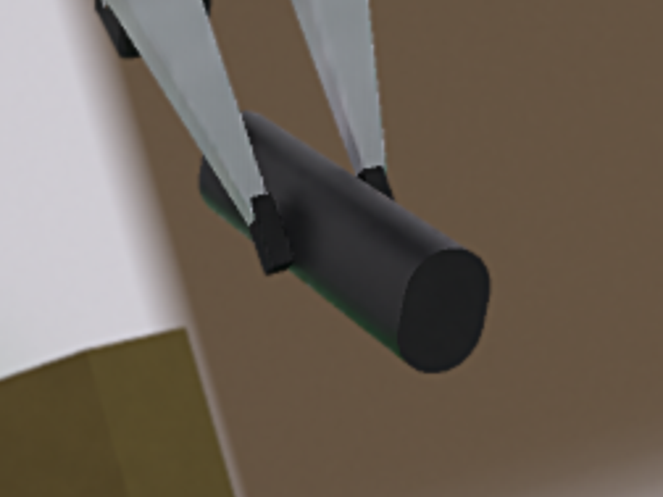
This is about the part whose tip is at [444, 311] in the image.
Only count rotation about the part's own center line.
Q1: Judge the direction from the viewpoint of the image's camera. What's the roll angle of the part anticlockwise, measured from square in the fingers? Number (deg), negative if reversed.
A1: -17
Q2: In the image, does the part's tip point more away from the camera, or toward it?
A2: Toward
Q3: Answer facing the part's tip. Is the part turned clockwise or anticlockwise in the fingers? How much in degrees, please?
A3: Clockwise, 17°
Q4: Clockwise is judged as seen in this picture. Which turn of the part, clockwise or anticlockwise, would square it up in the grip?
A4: Anticlockwise
